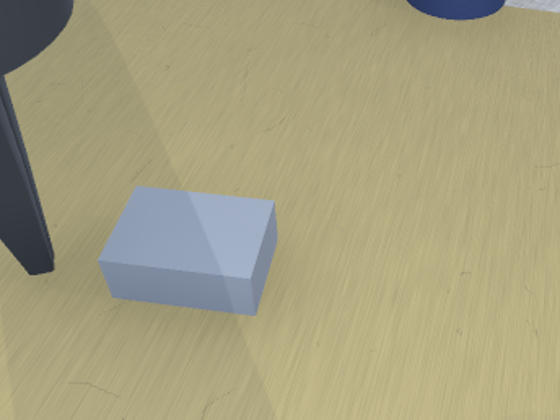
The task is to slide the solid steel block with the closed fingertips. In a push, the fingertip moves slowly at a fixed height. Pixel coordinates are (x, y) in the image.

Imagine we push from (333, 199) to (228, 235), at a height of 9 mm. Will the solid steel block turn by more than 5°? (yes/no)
no

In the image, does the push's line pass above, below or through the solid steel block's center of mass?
Through it

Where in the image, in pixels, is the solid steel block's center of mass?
(194, 248)
